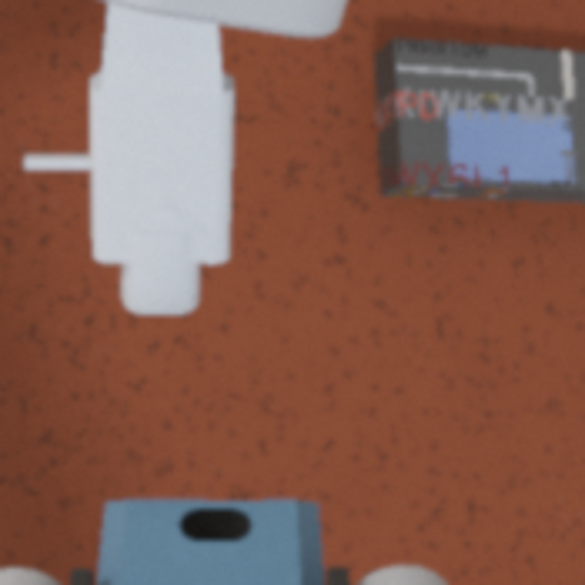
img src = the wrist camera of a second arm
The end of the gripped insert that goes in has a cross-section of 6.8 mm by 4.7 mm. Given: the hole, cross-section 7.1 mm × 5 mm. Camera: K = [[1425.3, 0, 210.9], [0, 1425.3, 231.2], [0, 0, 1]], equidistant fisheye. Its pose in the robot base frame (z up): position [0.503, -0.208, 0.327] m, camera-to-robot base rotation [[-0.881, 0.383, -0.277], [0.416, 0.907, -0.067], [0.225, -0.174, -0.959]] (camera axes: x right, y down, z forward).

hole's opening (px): [215, 524]
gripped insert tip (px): [160, 300]
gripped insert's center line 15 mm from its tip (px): [161, 148]
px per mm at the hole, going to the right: 10.2
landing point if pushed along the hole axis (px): [167, 514]
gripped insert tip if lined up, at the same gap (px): [214, 310]

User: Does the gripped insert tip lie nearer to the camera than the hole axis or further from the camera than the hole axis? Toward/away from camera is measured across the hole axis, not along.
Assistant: further

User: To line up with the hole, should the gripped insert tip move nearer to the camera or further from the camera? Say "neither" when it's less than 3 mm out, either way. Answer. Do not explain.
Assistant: neither

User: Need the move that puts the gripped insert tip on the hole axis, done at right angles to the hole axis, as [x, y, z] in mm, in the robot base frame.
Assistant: [-3.5, 2.8, 2.3]

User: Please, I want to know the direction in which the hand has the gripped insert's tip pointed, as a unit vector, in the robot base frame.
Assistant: [0.22, 0.75, -0.62]

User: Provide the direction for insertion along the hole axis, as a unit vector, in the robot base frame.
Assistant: [0.19, 0.76, -0.62]

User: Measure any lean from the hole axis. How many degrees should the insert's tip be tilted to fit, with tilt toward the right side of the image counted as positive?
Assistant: 2°

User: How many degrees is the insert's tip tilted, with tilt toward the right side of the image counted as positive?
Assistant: -2°
